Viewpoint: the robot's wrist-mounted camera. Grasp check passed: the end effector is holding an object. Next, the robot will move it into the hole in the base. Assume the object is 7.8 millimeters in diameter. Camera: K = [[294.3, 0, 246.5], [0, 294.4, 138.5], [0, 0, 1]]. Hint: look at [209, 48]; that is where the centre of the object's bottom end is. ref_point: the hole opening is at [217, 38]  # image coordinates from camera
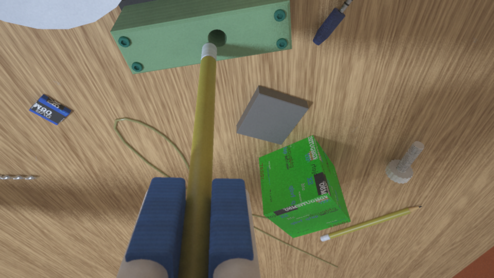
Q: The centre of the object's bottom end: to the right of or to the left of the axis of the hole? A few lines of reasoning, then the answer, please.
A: Leading end at [209, 48], hole at [217, 38]
Gap along the axis ≈ 0.3 mm
Pushed straight in, it lands at [209, 48]
Its miss has a component of 7.2 px left
Scale that way ≈ 1.91 px/mm
Offset = 7.2 / 1.91 = 3.8 mm
So: left

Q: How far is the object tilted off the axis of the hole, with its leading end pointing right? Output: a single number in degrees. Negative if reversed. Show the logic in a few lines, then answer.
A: Leading end at [209, 48]
50 mm back along its center line: [205, 108]
If it were straight, that would be at [204, 112]
The difference has a component of 1.0 px right
At about 2.42 px/mm, that's 1.0 / 2.42 = 0.4 mm
Its back end leans asin(0.4 / 50) = 0° that way
So: 0

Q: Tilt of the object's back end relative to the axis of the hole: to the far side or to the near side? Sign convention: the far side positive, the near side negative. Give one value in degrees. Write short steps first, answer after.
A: Leading end at [209, 48]
50 mm back along its center line: [205, 108]
If it were straight, that would be at [204, 112]
The difference has a component of 3.4 px to the near side
At about 1.77 px/mm, that's 3.4 / 1.77 = 1.9 mm
Its back end leans asin(1.9 / 50) = 2° that way, so its leading end points to the far side
So: -2

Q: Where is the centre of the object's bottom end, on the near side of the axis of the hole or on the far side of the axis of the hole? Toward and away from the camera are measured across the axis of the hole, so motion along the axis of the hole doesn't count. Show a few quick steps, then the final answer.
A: Leading end at [209, 48], hole at [217, 38]
Gap along the axis ≈ 0.3 mm
Pushed straight in, it lands at [209, 48]
Its miss has a component of 10.6 px to the far side
Scale that way ≈ 1.72 px/mm
Offset = 10.6 / 1.72 = 6.2 mm
So: far side
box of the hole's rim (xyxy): [208, 29, 226, 47]
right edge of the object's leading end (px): [215, 49]
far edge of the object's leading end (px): [209, 53]
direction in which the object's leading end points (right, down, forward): [-0.05, -0.71, 0.70]
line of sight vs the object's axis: 29 degrees
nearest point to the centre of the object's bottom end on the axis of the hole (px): [217, 38]
